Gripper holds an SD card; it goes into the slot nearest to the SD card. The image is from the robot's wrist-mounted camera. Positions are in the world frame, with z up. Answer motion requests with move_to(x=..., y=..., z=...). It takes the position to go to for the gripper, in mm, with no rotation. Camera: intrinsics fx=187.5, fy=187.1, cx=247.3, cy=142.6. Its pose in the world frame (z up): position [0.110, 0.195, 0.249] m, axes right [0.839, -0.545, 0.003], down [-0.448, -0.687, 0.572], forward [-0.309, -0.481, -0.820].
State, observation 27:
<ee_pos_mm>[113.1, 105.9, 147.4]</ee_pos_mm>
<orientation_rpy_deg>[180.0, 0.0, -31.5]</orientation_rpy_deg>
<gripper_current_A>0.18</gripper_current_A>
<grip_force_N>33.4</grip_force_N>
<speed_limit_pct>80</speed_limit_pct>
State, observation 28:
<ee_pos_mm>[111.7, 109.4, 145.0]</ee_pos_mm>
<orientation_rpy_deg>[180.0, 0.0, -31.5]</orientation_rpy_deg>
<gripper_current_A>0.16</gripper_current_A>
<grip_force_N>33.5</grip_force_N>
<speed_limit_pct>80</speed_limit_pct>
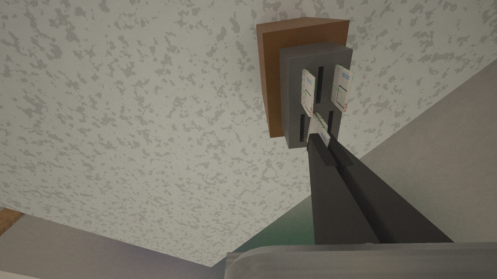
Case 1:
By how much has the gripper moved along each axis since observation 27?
[-1.4, 3.5, -2.4]
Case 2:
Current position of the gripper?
[111.7, 109.4, 145.0]
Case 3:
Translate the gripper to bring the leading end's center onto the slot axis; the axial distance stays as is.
move_to(x=106.2, y=110.9, z=145.0)
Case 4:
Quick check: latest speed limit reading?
80%
